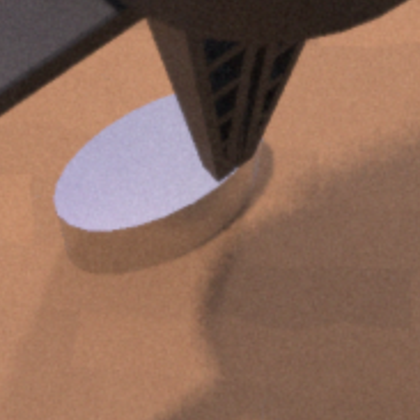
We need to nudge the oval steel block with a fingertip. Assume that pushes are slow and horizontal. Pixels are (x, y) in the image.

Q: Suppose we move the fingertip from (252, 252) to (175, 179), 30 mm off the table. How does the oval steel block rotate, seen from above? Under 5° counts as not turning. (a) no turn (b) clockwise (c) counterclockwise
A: a
